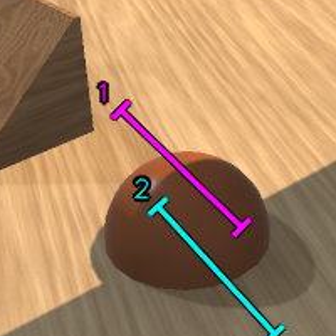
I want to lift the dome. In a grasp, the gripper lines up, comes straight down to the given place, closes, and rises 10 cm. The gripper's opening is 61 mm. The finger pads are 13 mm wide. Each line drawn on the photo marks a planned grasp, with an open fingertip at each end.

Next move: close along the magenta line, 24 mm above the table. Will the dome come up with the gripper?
No.
